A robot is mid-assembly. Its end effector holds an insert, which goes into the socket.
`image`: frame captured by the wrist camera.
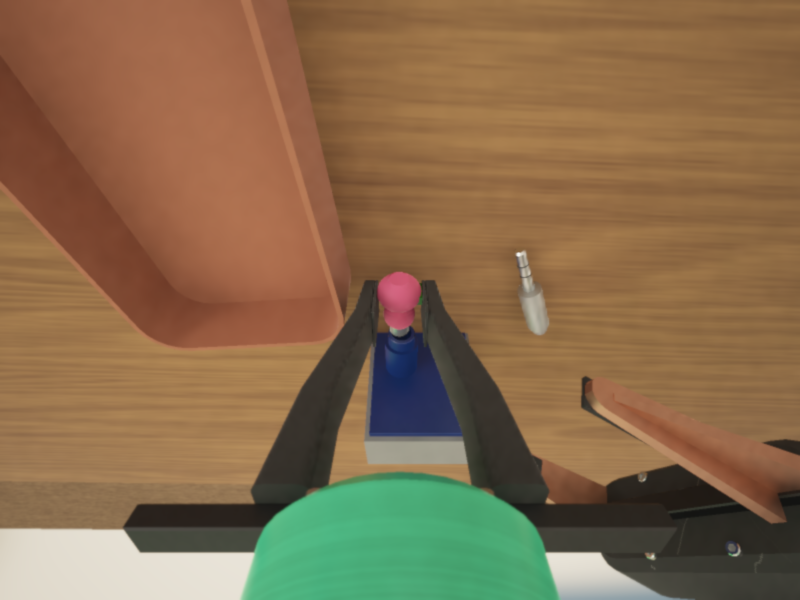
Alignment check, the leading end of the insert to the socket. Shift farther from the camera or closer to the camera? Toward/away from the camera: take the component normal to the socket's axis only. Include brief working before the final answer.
Tip at x=399, y=329, socket at x=401, y=332
Gap along the axis ≈ 1.2 mm
Pushed straight in, it lands at x=399, y=330
Its miss has a component of 2.3 px farther from the camera
Scale that way ≈ 1.41 px/mm
Offset = 2.3 / 1.41 = 1.6 mm
So: Closer

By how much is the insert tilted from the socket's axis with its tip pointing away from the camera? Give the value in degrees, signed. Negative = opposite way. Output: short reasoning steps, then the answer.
Tip at x=399, y=329
30 mm back along its center line: x=399, y=290
If it were straight, that would be at x=399, y=289
The difference has a component of 0.4 px closer to the camera
At about 1.41 px/mm, that's 0.4 / 1.41 = 0.3 mm
Its rear end leans asin(0.3 / 30) = 1° that way, so its tip points farther from the camera
So: +1

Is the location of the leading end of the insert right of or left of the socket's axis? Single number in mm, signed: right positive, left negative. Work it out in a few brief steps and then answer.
Tip at x=399, y=329, socket at x=401, y=332
Gap along the axis ≈ 1.2 mm
Pushed straight in, it lands at x=399, y=330
Its miss has a component of 2.4 px left
Scale that way ≈ 1.82 px/mm
Offset = 2.4 / 1.82 = 1.3 mm
So: -1.3

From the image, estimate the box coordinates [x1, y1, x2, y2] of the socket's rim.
[391, 325, 411, 340]

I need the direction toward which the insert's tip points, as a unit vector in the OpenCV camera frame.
[0.00, 0.70, 0.72]
